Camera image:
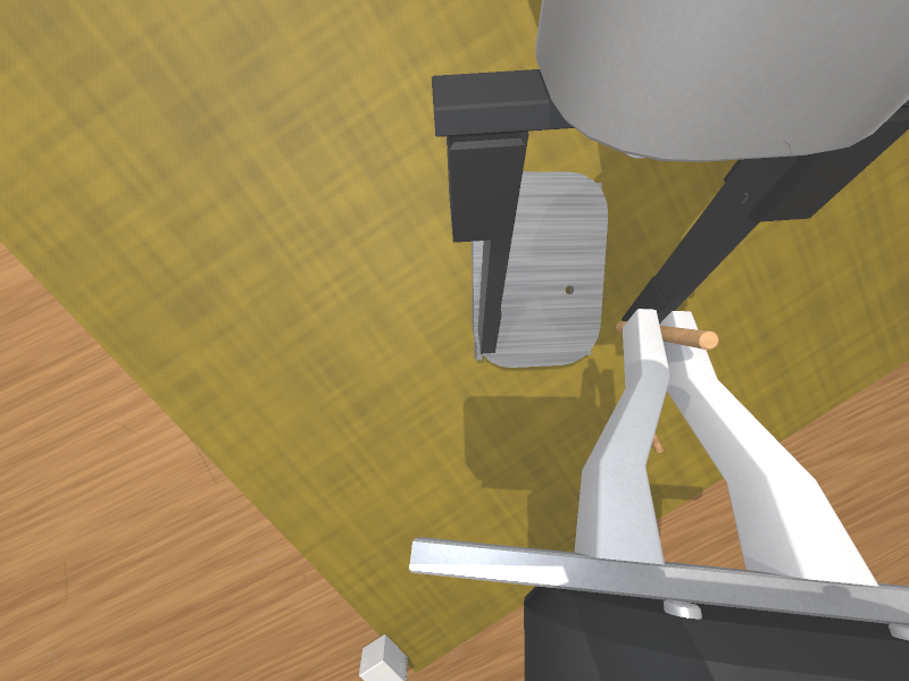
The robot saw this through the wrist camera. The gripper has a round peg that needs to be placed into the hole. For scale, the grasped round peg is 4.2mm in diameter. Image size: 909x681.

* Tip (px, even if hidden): (621, 326)
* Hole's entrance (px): (569, 290)
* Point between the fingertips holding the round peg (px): (655, 320)
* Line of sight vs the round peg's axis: 22.1°
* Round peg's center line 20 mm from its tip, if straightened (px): (659, 337)
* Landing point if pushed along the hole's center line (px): (563, 310)
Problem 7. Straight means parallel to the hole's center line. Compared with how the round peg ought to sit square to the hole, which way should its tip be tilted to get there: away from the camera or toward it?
Toward it
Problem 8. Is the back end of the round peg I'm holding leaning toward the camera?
Yes.
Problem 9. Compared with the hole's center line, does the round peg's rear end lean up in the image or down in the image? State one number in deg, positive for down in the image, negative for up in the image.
-3.6
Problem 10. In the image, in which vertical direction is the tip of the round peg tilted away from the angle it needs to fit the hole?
Down
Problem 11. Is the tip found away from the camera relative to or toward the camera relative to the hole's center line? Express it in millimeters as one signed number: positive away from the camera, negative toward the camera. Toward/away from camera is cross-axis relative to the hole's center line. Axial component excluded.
-1
